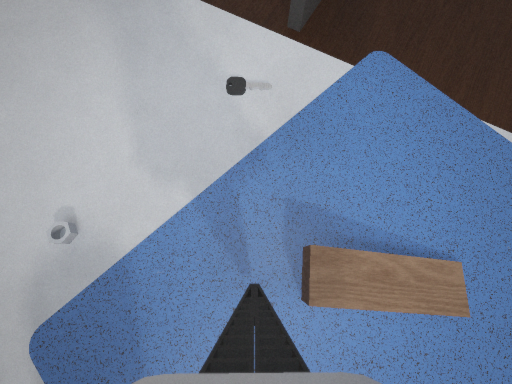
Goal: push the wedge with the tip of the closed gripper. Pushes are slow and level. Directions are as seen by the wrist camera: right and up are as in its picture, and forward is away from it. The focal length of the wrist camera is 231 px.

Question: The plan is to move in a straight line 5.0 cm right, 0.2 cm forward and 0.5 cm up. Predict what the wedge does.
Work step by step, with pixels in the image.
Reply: The push goes from (254, 294) to (327, 285).
In the image, it goes mostly right.
The center of mass is at (365, 279).
The push's line passes through the center of mass.
Pushing right, through the center of mass, slides it with almost no turn.
Answer: It slides along with almost no turn.
